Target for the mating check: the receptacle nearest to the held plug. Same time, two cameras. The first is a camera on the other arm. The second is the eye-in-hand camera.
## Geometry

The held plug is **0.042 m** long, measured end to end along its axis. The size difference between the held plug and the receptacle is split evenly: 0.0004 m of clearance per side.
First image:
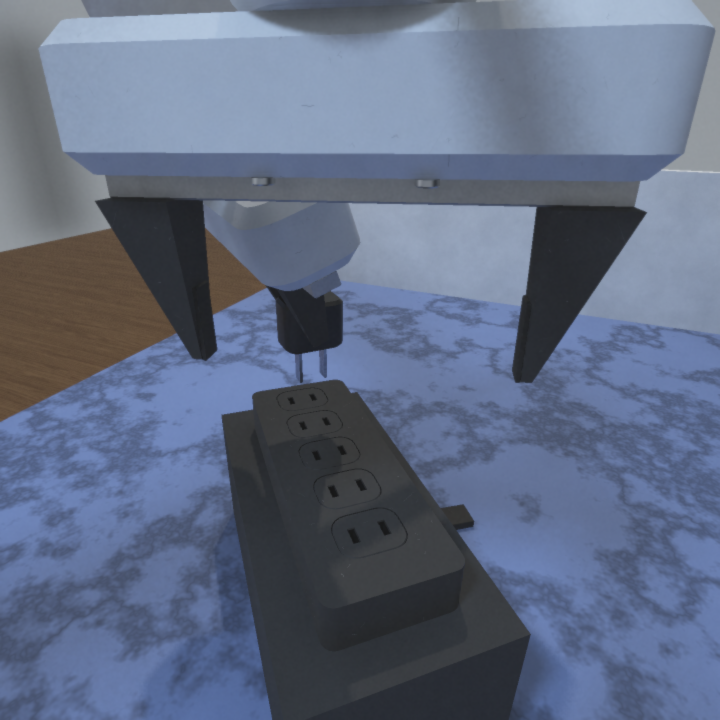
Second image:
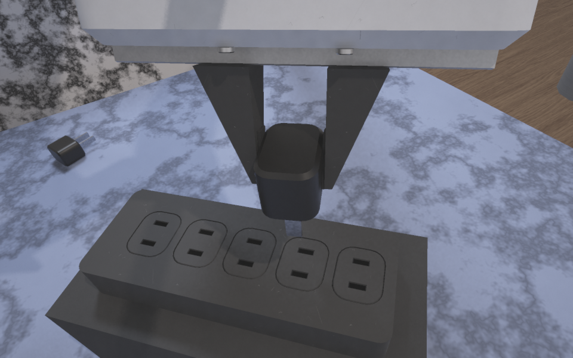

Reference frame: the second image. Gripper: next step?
Turn the held plug 6° clockwise, as seen from its back end. Shift the held plug 1.0 mm to the right and 1.7 mm toward the viewer. Then slide it straight in.
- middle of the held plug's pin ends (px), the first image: (311, 377)
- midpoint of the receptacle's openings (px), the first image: (314, 423)
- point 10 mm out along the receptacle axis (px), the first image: (314, 407)
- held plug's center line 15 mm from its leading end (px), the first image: (310, 350)
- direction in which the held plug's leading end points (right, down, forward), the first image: [-0.02, 0.90, 0.44]
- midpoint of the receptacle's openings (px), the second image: (302, 262)
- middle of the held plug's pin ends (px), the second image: (296, 223)
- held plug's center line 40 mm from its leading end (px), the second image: (290, 151)
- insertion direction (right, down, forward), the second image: [0.06, 0.70, 0.71]
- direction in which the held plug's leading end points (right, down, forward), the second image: [0.06, 0.70, 0.71]
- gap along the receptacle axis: 28.2 mm
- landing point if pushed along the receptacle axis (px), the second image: (300, 259)
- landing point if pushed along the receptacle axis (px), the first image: (313, 425)
